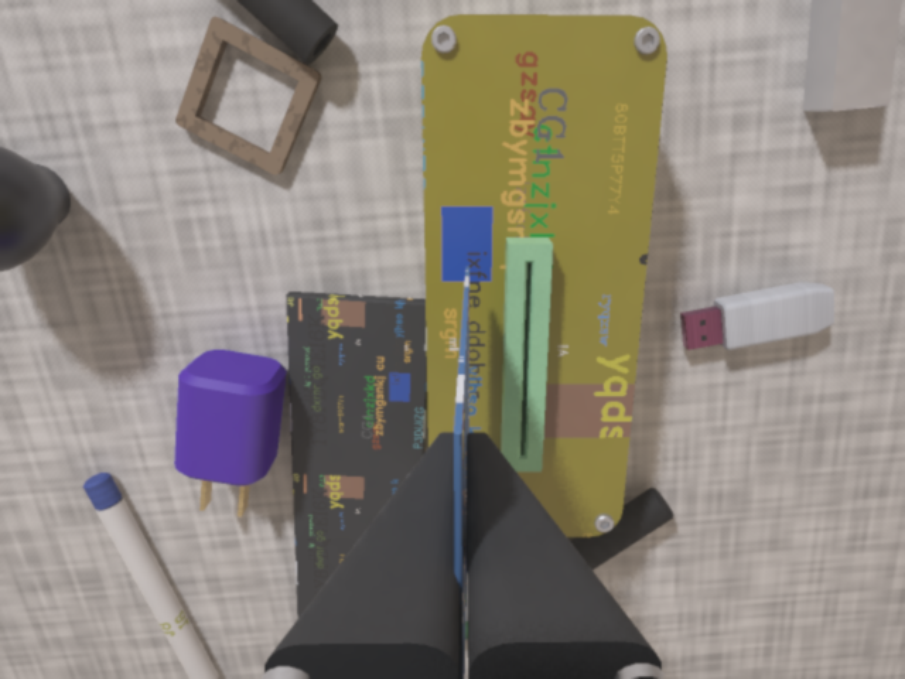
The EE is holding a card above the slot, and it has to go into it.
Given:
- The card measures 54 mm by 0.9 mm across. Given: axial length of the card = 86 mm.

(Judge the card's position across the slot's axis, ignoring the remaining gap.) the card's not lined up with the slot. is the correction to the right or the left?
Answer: to the right

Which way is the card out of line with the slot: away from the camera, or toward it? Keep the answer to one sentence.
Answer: It is out of line toward the camera.

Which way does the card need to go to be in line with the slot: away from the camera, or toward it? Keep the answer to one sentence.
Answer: It needs to go away from the camera.

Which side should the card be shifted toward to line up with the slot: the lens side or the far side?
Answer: the far side
